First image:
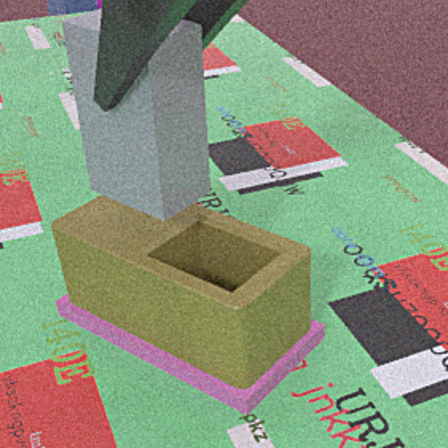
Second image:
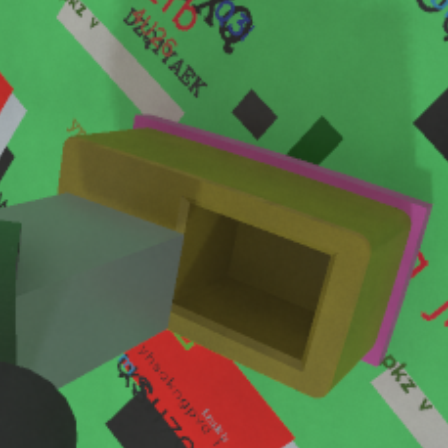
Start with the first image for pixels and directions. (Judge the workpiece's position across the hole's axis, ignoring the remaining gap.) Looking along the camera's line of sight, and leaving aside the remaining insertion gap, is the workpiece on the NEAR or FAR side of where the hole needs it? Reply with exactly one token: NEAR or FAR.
FAR
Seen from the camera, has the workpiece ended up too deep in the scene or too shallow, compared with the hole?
Too deep
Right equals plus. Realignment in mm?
22.3 mm
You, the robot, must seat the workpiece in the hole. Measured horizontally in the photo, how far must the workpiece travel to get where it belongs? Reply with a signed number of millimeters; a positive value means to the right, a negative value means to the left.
+22.3 mm
